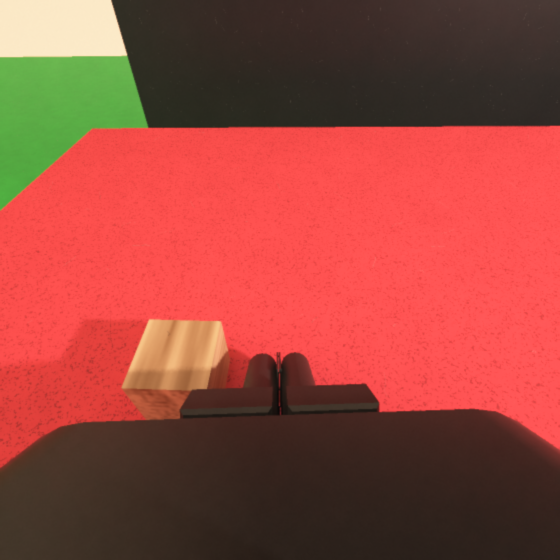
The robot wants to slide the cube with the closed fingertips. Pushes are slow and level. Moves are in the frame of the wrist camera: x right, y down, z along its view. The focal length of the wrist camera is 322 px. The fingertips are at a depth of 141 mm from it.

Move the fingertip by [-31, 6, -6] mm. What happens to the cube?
It slides, and turns clockwise by about 25° (seen from above).

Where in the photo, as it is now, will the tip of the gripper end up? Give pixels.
[206, 397]
